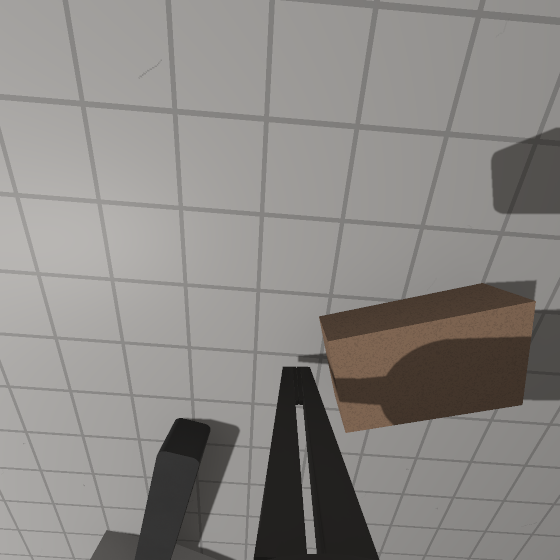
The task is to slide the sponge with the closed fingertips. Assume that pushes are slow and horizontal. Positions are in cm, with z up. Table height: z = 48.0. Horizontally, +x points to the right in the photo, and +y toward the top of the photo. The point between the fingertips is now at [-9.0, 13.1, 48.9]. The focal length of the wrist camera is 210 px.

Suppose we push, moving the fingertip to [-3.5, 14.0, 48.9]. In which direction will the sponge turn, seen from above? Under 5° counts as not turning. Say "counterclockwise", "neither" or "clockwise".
neither

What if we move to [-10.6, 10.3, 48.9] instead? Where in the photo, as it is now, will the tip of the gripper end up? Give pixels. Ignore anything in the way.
[271, 402]
